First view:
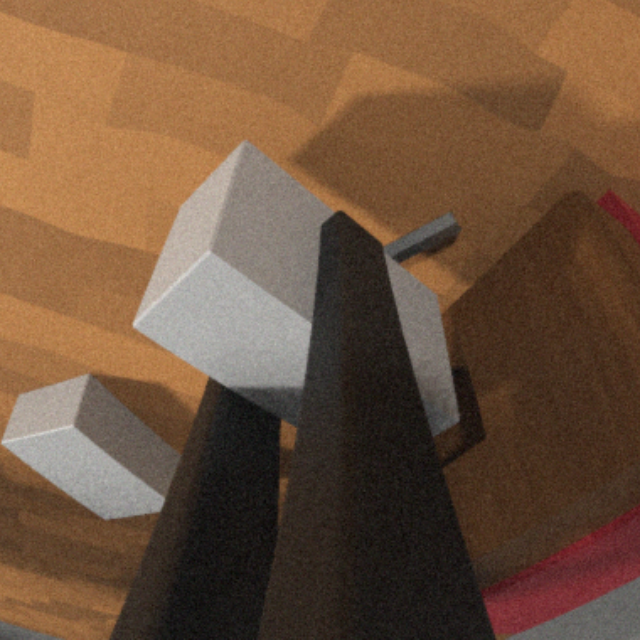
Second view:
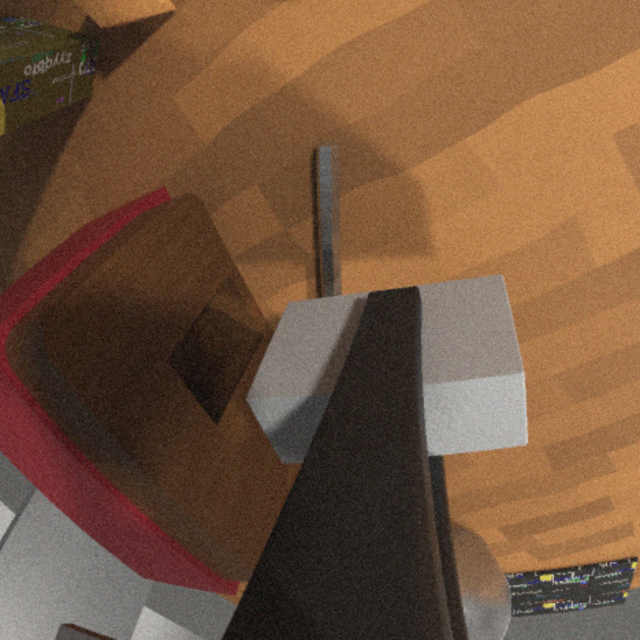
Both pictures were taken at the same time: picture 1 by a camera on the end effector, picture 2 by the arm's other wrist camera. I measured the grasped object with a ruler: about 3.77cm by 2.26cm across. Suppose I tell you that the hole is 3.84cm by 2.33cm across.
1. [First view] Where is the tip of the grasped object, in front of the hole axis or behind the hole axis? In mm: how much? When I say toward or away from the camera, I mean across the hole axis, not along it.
In front, 11.1 mm

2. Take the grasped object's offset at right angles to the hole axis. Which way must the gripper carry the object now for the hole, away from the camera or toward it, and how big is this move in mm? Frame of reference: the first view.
Away from the camera, 11.1 mm.

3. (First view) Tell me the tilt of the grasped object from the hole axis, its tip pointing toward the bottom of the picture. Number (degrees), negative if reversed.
8.8

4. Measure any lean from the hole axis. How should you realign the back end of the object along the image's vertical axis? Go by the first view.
Tilt it down

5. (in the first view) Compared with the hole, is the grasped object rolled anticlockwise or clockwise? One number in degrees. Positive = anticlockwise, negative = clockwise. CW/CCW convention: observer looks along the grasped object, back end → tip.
-0.5

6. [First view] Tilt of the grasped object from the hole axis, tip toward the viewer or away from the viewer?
Away

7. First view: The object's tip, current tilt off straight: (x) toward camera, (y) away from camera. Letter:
y
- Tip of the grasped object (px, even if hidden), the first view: (409, 378)
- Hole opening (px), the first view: (438, 399)
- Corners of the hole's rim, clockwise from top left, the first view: (399, 367), (454, 318), (486, 437), (418, 484)
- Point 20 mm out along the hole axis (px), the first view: (376, 374)
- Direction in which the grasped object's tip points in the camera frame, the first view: [0.72, 0.60, 0.34]
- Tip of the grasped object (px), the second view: (282, 378)
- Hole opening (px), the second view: (221, 346)
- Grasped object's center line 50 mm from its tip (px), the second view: (478, 359)
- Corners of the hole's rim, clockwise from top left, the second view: (229, 275), (264, 335), (217, 425), (167, 359)
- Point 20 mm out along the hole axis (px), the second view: (280, 334)
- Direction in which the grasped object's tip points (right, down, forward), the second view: [-0.99, 0.13, 0.09]
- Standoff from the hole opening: 18.5 mm
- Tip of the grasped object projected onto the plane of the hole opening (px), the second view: (228, 386)
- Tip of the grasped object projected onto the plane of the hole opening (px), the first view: (467, 402)
